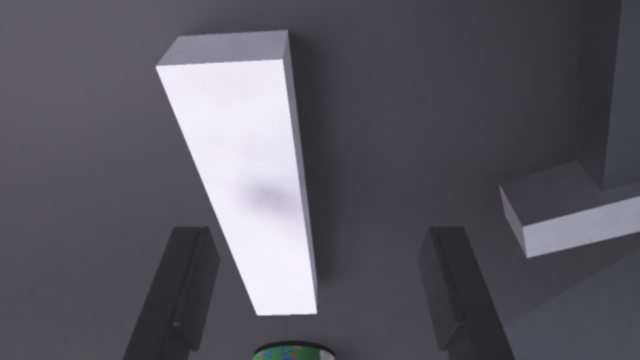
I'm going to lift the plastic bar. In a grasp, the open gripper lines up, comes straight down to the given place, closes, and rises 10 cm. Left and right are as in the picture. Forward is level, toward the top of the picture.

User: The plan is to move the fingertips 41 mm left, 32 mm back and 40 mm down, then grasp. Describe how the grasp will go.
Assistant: It's held firmly, and lifts cleanly.

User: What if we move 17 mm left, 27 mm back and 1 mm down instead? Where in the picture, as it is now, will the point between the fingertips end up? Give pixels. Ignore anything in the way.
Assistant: (278, 279)

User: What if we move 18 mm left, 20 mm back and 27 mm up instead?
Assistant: (266, 342)

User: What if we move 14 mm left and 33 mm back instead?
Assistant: (285, 287)

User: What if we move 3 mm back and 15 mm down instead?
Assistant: (318, 217)

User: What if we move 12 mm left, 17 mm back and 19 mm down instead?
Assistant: (291, 229)

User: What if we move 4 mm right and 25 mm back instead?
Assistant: (329, 278)

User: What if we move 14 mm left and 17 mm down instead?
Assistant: (284, 208)

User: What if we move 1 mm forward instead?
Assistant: (318, 242)
